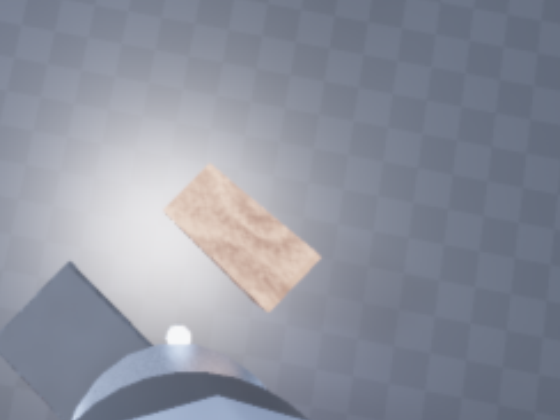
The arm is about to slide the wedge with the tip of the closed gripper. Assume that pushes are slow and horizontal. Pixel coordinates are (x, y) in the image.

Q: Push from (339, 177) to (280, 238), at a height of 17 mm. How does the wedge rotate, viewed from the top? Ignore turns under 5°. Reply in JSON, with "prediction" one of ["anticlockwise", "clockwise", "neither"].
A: {"prediction": "clockwise"}
